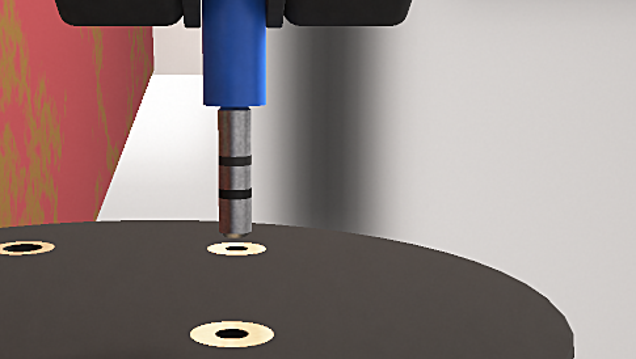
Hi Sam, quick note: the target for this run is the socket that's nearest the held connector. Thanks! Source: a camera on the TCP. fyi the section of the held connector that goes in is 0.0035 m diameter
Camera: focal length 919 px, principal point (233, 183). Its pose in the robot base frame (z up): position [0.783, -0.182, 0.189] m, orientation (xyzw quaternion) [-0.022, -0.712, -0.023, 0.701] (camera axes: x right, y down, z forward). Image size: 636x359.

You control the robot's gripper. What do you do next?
It's lined up and straight, so guide it straight in.
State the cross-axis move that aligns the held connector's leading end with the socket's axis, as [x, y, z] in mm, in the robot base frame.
[-0.4, 0.0, -0.4]
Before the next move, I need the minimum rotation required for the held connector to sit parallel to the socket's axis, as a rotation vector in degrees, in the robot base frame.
[0, 0, 0]
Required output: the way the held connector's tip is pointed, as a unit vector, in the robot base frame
[-0.08, 1.00, 0.01]
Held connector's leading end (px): (235, 235)
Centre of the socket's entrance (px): (231, 334)
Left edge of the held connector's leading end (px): (223, 235)
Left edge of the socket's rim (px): (214, 334)
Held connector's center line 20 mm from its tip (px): (234, 46)
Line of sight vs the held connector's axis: 78 degrees
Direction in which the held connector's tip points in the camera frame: [0.01, 0.99, 0.14]
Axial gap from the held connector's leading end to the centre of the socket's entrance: 11.0 mm
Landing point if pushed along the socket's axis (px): (235, 335)
